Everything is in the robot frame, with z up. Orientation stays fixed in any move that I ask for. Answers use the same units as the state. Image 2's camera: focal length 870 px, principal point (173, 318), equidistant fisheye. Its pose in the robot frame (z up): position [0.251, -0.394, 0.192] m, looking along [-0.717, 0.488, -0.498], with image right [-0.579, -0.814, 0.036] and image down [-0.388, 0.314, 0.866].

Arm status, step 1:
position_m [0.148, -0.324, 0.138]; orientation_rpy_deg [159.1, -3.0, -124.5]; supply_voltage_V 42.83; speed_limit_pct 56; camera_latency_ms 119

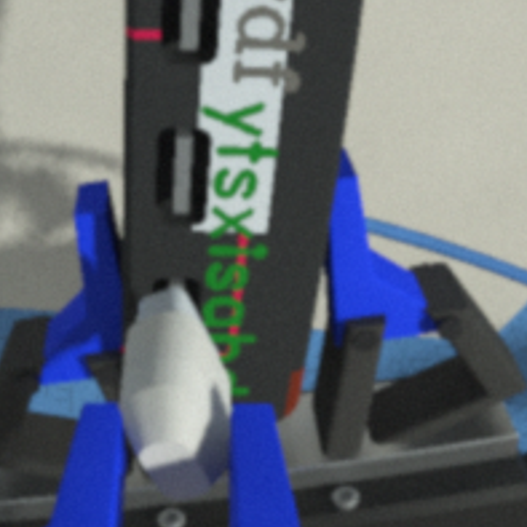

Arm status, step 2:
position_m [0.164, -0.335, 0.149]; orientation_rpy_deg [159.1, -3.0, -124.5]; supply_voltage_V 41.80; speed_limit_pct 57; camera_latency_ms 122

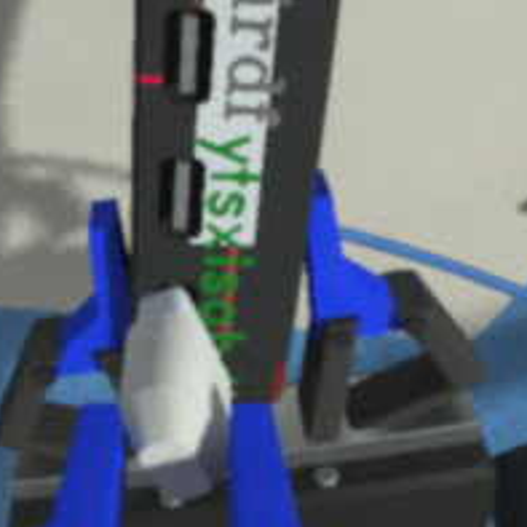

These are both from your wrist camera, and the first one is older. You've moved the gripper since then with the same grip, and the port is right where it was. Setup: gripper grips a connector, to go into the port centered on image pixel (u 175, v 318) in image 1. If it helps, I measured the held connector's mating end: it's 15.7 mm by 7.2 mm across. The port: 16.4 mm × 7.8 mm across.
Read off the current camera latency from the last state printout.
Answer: 122 ms
